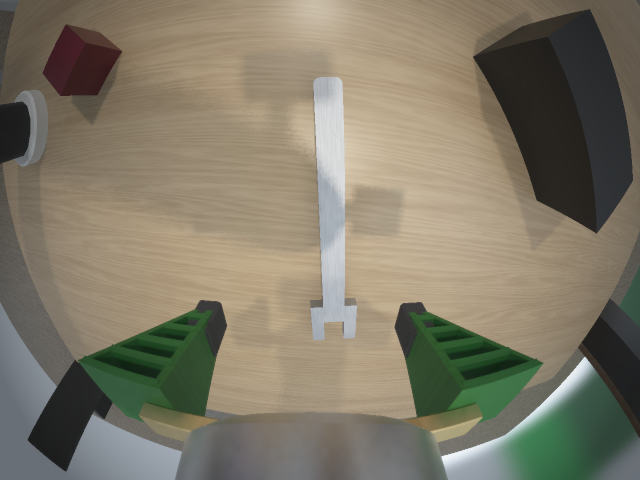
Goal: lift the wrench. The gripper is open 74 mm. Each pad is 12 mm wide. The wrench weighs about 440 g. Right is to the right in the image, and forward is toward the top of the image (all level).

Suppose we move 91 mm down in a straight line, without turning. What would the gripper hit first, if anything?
Nothing
